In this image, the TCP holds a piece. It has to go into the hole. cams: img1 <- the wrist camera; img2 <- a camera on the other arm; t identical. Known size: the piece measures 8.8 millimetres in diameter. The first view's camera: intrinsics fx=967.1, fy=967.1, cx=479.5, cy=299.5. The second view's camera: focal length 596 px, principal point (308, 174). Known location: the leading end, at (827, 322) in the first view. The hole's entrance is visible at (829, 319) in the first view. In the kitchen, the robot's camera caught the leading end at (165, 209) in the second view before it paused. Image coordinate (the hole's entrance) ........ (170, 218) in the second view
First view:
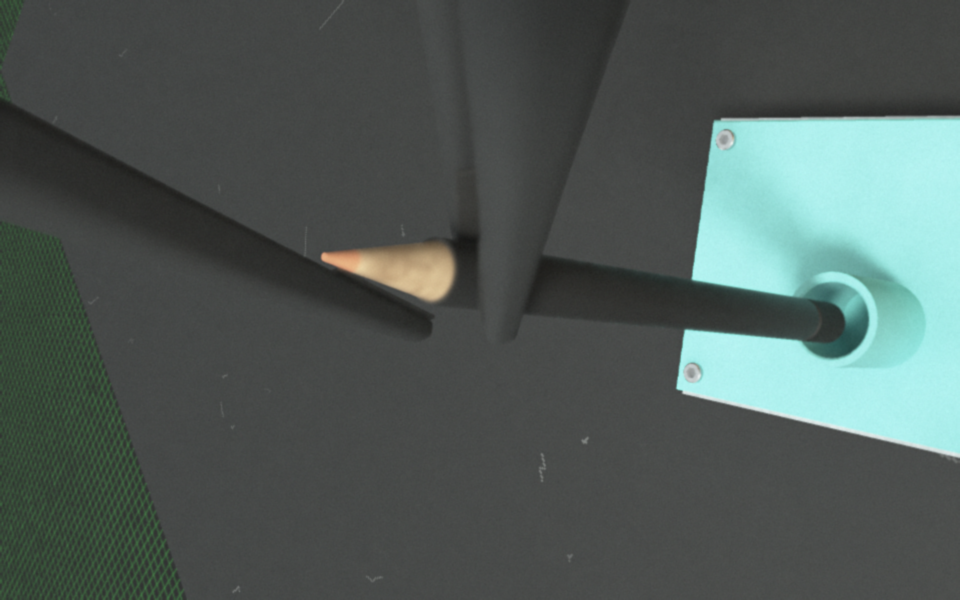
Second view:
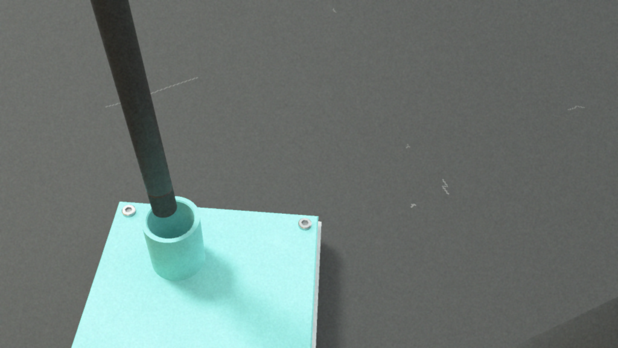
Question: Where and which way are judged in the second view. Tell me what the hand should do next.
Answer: It's lined up and straight, so slide it straight in.
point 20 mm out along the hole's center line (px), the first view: (784, 315)
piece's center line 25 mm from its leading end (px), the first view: (770, 315)
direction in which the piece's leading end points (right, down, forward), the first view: [0.70, 0.07, 0.71]
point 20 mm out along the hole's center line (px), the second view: (163, 183)
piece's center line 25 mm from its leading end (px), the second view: (152, 163)
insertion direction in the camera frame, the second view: [-0.06, 0.65, 0.75]
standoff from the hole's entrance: 4.4 mm
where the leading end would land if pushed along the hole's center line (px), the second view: (166, 216)
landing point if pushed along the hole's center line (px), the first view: (836, 323)
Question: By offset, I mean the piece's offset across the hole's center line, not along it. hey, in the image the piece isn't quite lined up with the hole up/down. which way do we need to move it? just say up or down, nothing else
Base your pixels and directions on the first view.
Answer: up
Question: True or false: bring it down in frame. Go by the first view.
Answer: False
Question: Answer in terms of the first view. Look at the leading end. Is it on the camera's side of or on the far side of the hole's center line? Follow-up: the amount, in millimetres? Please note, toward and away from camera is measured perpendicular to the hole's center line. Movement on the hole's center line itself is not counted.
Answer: 1.6 mm to the camera's side
